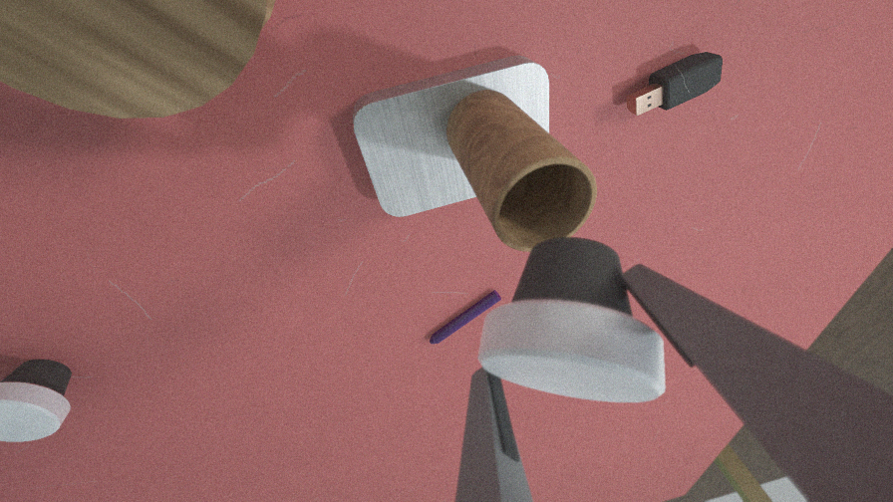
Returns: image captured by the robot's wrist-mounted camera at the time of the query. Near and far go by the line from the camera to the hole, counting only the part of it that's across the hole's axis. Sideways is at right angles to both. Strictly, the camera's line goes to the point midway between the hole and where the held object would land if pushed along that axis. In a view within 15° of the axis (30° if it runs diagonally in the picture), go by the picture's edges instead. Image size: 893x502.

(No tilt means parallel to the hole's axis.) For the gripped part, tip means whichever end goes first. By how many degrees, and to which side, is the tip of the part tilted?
33.9° to the right
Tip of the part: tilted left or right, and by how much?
Right by 33.9°
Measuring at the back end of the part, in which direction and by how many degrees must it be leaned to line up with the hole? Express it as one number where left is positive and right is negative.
-33.9°
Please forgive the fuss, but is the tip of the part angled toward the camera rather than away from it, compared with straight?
Yes
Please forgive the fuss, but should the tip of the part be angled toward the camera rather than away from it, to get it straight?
No
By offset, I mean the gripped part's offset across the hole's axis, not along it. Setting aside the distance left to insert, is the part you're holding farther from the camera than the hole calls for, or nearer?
Farther
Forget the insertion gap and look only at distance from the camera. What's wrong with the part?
Too far from the camera.
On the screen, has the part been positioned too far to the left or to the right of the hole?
It has been positioned too far to the left.
